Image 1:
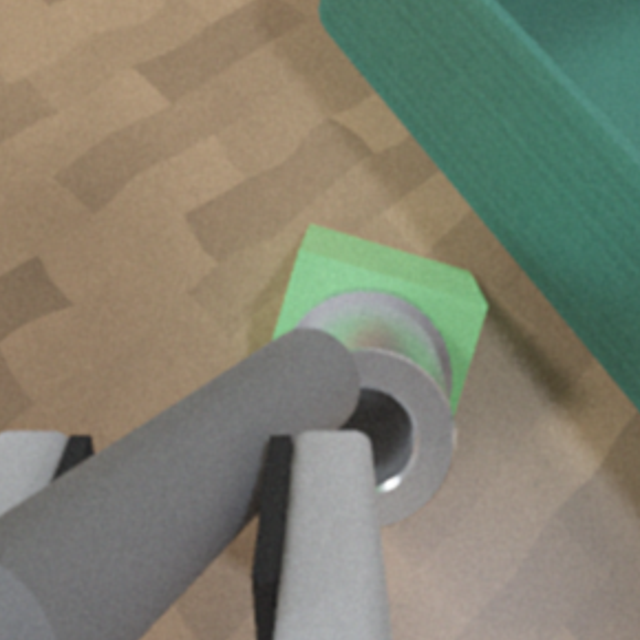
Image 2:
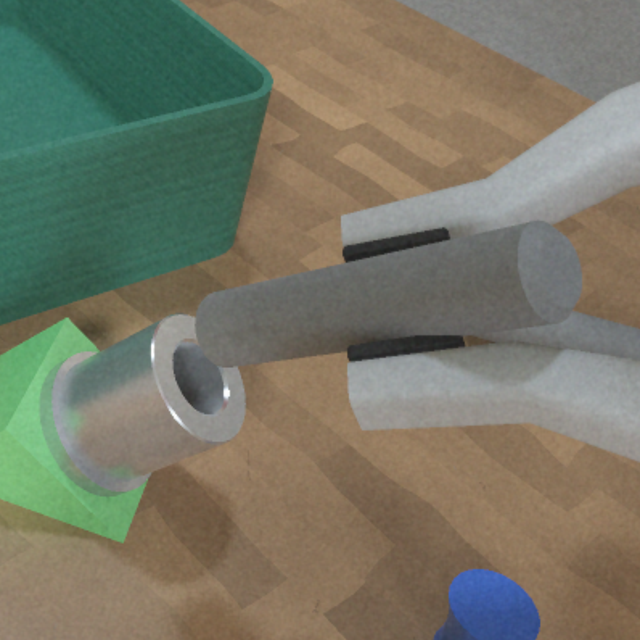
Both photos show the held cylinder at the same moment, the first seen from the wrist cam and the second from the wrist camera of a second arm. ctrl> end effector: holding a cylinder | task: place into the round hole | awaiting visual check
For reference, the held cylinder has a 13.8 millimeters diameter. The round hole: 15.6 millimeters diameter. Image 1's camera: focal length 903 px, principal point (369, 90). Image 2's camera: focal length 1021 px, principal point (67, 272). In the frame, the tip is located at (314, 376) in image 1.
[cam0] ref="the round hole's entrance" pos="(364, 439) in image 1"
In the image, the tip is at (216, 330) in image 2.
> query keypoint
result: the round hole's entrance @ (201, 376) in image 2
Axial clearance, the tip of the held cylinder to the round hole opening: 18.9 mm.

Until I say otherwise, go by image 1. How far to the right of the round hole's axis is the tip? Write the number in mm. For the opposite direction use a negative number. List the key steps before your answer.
Tip at (314, 376), round hole at (364, 439)
Gap along the axis ≈ 18.9 mm
Pushed straight in, it lands at (322, 335)
Its miss has a component of 50.7 px left
Scale that way ≈ 6.54 px/mm
Offset = 50.7 / 6.54 = 7.8 mm
=> -7.8
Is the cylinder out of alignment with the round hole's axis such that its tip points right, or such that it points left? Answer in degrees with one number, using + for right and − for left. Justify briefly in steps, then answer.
Tip at (314, 376)
50 mm back along its center line: (90, 562)
If it were straight, that would be at (274, 591)
The difference has a component of 191.1 px left
At about 12.86 px/mm, that's 191.1 / 12.86 = 14.9 mm
Its tail end leans asin(14.9 / 50) = 17° that way, so its tip points right
=> +17
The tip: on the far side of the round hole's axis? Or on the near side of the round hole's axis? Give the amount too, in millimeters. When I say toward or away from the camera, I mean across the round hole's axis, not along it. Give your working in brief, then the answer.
Image 1: tip at (314, 376), round hole at (364, 439)
Image 2: tip at (216, 330), round hole at (201, 376)
Let g be the gap along the axis, d the offset away from image 1's camera, and s the offset to the right in image 1
s ≈ -7.8 mm
In image 1 it looks -7.7 mm out along the axis: 0.37 g + 0.93 d + 0.07 s = -7.7
In image 2 it looks 6.1 mm out along the axis: 0.81 g + 0.39 d + 0.43 s = 6.1
Solving: g = 19.0 mm, d = -15.3 mm
=> 15.3 mm to the near side
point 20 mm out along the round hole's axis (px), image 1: (363, 500)
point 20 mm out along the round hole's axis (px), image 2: (278, 341)
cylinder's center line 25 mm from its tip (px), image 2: (323, 311)
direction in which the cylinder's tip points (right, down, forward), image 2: [-0.57, 0.17, 0.80]
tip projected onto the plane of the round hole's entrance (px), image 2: (142, 366)
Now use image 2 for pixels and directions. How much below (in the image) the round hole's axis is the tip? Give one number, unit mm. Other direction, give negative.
-6.7
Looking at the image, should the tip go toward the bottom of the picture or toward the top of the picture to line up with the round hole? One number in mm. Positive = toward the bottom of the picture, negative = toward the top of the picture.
+6.7
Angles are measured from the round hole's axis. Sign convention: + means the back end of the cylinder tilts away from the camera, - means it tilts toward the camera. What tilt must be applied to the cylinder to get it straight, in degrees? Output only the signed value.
+13
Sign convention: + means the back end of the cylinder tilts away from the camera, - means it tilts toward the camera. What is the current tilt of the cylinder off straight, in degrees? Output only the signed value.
-13
